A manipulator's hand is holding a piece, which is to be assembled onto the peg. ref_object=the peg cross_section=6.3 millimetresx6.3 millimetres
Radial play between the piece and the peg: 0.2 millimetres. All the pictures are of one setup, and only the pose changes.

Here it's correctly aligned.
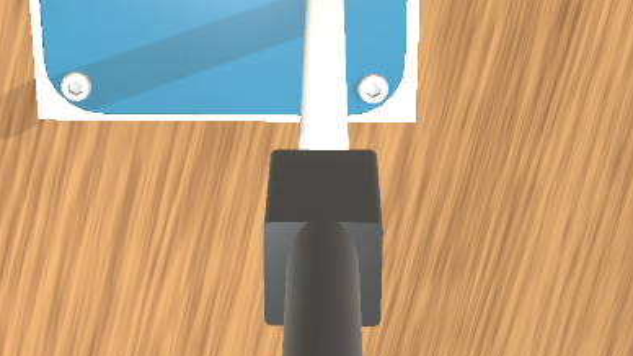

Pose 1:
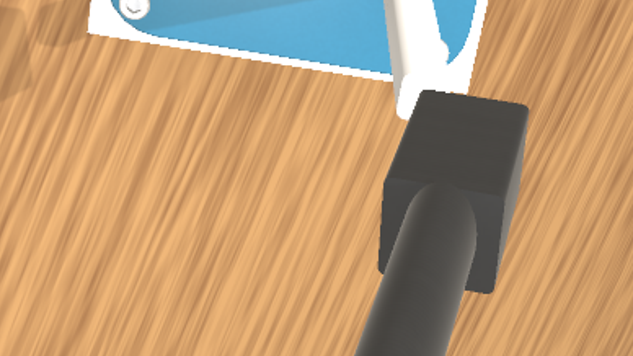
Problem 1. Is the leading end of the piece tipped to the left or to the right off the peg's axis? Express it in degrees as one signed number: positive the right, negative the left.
+15.8
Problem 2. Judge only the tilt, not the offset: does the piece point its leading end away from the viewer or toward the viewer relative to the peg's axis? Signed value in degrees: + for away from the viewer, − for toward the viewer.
-5.1
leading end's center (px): [470, 142]

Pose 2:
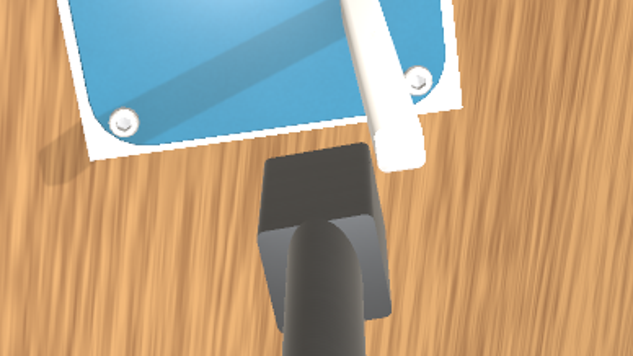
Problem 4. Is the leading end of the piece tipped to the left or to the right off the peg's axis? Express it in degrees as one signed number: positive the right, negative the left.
+3.9
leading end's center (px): [325, 196]

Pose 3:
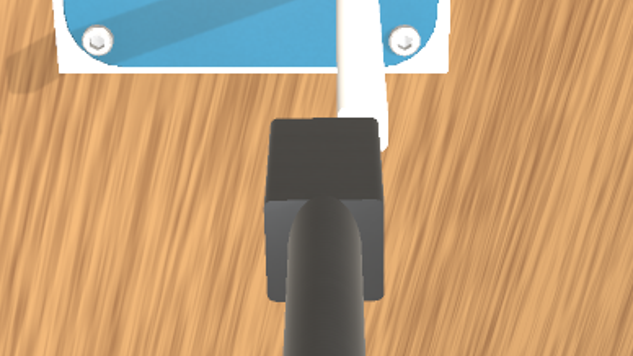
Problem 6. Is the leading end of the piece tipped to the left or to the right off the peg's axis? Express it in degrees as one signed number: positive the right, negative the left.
0.0
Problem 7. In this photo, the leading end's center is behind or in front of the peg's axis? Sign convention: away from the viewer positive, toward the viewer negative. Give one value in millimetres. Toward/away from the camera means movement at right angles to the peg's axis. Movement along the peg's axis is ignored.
+0.6
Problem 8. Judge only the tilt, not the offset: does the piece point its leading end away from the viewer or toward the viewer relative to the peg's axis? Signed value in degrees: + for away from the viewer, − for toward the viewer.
0.0
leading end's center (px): [325, 164]

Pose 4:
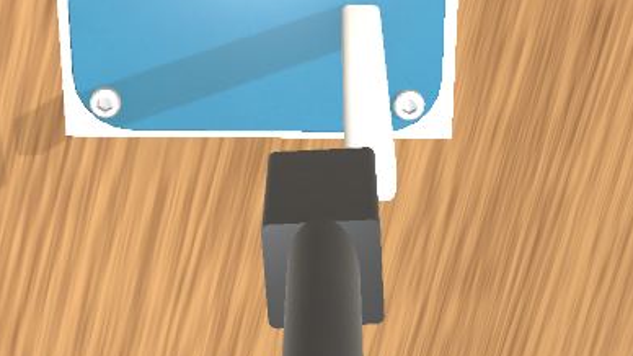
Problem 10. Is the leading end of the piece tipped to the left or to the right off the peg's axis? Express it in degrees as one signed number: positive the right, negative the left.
0.0
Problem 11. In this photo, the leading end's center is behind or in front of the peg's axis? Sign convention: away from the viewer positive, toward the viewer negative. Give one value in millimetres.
-0.7
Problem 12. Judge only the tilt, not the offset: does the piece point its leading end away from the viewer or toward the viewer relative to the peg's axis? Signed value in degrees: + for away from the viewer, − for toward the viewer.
0.0
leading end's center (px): [324, 196]

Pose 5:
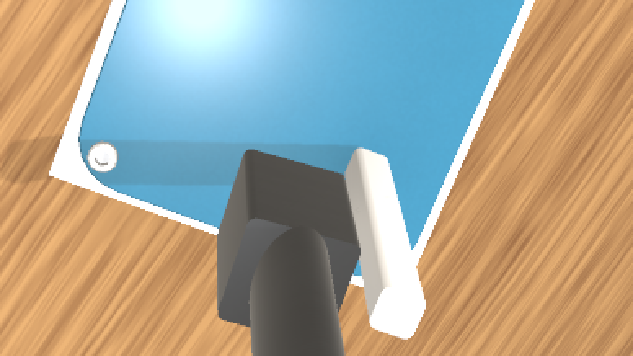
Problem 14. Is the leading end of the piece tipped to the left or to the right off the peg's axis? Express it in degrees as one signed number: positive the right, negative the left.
-1.3
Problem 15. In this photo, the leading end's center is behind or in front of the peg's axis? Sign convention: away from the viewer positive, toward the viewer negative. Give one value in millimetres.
-20.4
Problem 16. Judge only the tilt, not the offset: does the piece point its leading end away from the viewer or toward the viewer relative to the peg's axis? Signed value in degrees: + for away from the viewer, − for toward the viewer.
-4.9
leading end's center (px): [280, 207]

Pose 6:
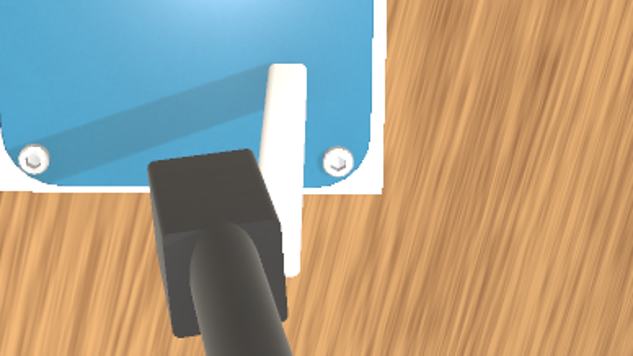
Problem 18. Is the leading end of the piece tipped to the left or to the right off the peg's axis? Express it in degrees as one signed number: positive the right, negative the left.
-11.4
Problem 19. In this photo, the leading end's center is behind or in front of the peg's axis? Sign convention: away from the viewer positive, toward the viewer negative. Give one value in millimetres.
-7.9
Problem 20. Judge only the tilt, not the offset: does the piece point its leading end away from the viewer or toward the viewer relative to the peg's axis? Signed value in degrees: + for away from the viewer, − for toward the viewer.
+1.7
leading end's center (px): [204, 202]

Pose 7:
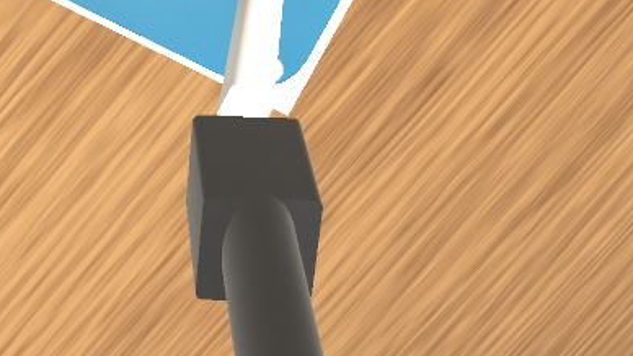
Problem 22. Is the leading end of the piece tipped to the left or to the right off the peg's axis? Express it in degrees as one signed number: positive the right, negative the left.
-8.7
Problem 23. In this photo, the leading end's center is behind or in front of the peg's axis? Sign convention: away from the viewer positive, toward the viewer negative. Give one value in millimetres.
-2.5
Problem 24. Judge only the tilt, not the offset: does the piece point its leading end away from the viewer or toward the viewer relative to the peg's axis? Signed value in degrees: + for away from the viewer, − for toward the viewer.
-3.5
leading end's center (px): [242, 163]
